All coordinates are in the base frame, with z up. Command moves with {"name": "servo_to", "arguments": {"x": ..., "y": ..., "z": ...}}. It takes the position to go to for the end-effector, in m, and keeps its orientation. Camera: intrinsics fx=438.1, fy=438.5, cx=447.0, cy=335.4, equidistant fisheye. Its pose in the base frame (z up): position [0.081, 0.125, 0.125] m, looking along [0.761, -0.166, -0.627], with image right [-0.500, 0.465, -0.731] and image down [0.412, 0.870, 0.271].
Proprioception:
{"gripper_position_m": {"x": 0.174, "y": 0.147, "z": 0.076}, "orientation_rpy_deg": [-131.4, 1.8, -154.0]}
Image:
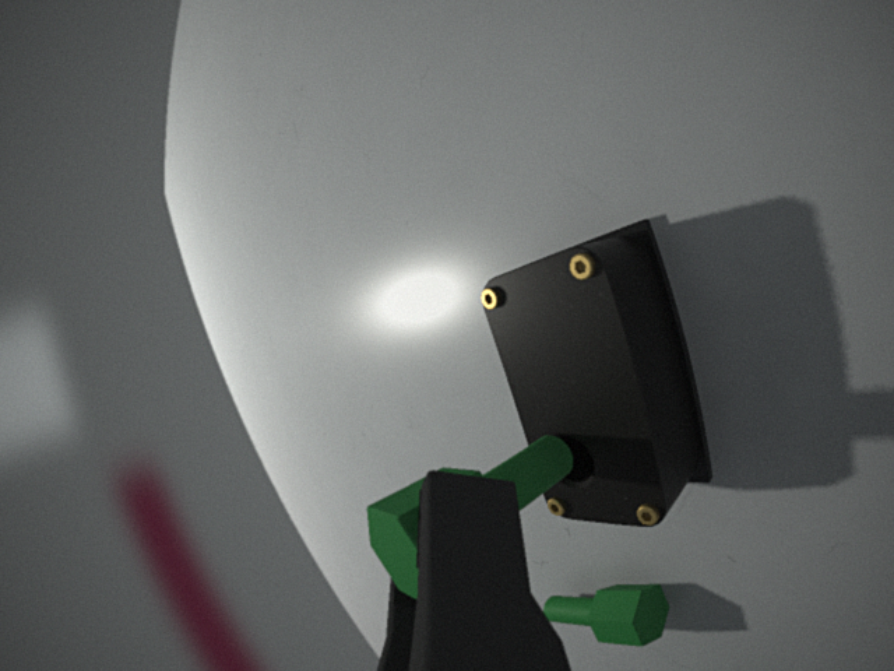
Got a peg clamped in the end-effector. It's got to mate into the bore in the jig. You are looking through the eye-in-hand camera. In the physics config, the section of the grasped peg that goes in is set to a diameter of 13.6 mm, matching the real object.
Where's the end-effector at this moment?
{"x": 0.174, "y": 0.147, "z": 0.076}

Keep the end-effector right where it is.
{"name": "servo_to", "arguments": {"x": 0.174, "y": 0.147, "z": 0.076}}

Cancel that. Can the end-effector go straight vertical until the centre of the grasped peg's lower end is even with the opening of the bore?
{"name": "servo_to", "arguments": {"x": 0.174, "y": 0.147, "z": 0.074}}

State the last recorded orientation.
[-131.4, 1.8, -154.0]
